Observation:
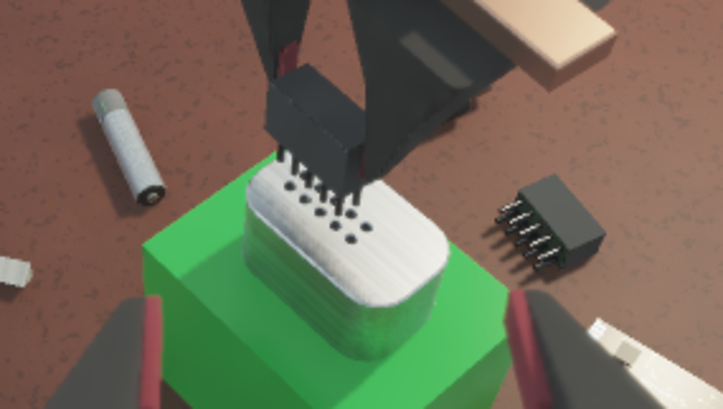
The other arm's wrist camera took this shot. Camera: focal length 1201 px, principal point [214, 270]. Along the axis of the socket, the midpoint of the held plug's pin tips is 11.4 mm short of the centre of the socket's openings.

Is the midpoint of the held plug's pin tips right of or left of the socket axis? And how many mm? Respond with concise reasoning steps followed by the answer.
Leading end at [317, 181], socket at [327, 206]
Gap along the axis ≈ 11.4 mm
Pushed straight in, it lands at [313, 212]
Its miss has a component of 13.6 px left
Scale that way ≈ 4.29 px/mm
Offset = 13.6 / 4.29 = 3.2 mm
Final answer: left, 3.2 mm
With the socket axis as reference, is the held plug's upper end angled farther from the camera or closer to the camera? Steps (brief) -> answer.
Leading end at [317, 181]
20 mm back along its center line: [325, 115]
If it were straight, that would be at [326, 122]
The difference has a component of 6.8 px farther from the camera
At about 3.54 px/mm, that's 6.8 / 3.54 = 1.9 mm
Its upper end leans asin(1.9 / 20) = 5° that way, so its leading end points closer to the camera
Final answer: farther
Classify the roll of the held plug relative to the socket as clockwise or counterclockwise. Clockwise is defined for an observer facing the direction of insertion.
clockwise
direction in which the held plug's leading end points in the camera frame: [-0.02, 0.64, 0.77]
